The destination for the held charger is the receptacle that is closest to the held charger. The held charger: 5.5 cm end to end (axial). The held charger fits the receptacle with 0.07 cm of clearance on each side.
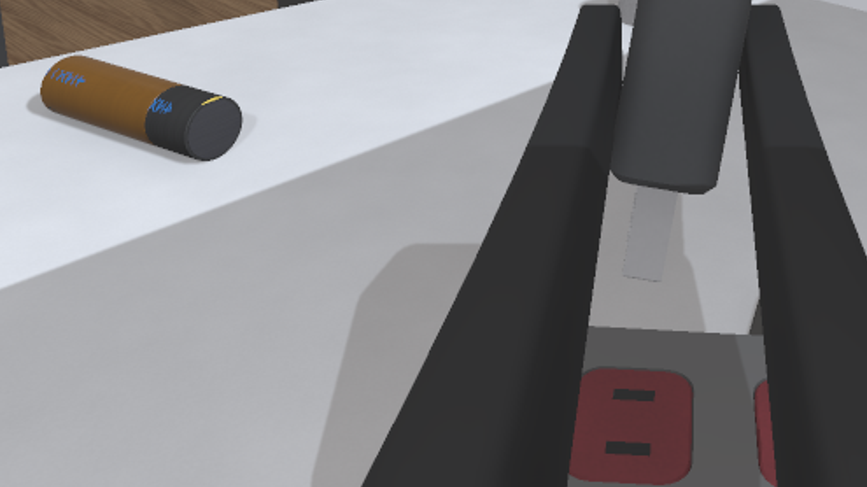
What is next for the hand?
Swing the held charger's upper end 7° left and 11° toward the camera, pivoting on its lower end. Shift the held charger 1 mm left. Then push it straight in.
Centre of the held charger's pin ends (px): (642, 262)
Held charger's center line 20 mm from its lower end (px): (664, 146)
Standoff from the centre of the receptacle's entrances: 32 mm
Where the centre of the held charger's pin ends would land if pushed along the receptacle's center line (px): (634, 421)
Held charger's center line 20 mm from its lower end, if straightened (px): (648, 153)
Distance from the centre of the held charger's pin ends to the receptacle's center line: 1 mm
